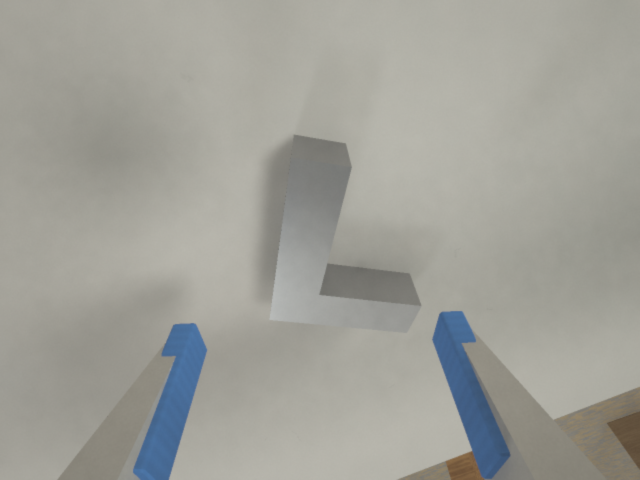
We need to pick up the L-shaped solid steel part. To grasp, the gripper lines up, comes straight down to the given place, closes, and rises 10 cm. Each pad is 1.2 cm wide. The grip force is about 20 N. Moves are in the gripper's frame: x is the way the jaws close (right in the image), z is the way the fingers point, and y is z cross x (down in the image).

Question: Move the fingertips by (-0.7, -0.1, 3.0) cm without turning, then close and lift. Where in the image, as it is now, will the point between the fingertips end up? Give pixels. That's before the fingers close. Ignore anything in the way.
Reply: (300, 268)

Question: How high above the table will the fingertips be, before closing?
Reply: 1.4 cm

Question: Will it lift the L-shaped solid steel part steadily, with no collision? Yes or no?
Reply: Yes

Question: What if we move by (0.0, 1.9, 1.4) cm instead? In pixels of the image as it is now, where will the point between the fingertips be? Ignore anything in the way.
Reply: (319, 331)

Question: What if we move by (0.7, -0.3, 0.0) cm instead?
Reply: (338, 325)

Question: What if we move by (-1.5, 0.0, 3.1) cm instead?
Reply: (280, 271)

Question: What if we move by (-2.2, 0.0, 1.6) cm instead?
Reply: (260, 299)

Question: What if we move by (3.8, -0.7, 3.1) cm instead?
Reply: (411, 252)

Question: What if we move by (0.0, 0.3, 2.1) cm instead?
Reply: (317, 292)

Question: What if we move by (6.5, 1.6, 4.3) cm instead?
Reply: (455, 270)

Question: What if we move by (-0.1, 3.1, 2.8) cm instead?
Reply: (317, 322)
